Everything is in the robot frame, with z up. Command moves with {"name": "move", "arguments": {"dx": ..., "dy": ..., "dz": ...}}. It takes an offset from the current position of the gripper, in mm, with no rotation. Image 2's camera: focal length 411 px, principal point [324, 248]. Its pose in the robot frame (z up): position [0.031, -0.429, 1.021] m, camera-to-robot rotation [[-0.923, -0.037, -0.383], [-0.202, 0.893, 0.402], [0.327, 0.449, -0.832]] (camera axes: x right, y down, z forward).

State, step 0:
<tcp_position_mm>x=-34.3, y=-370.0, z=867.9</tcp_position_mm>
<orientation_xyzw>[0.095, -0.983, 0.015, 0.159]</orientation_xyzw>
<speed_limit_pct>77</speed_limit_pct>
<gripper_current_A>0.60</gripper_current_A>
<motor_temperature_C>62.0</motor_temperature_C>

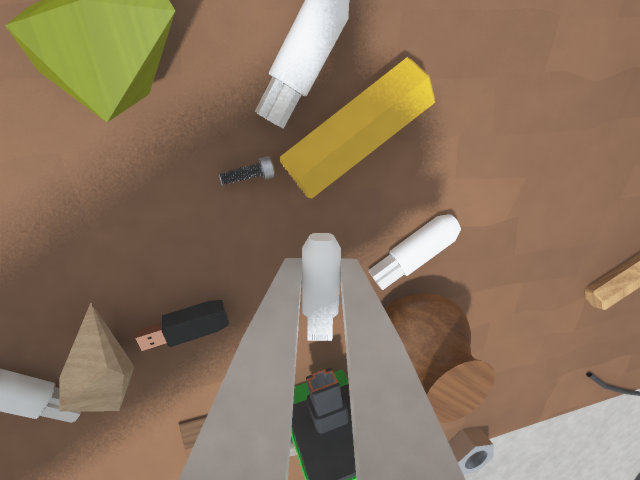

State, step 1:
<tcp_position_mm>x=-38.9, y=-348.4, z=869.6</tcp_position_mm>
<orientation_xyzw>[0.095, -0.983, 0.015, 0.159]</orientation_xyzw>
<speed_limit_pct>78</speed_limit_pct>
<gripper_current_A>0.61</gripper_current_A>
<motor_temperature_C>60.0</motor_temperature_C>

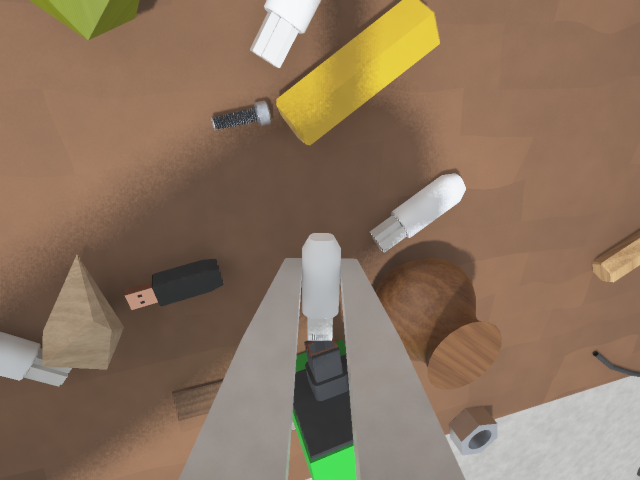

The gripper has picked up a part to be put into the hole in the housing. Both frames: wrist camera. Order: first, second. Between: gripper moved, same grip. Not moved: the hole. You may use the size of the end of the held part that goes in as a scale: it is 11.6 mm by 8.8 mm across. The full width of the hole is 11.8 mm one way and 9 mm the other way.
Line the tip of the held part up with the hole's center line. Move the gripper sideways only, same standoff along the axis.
{"name": "move", "arguments": {"dx": 0.0, "dy": 0.0, "dz": -0.1}}
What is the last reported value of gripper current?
0.61 A
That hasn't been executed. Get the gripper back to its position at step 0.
{"name": "move", "arguments": {"dx": 4.6, "dy": -21.6, "dz": -1.7}}
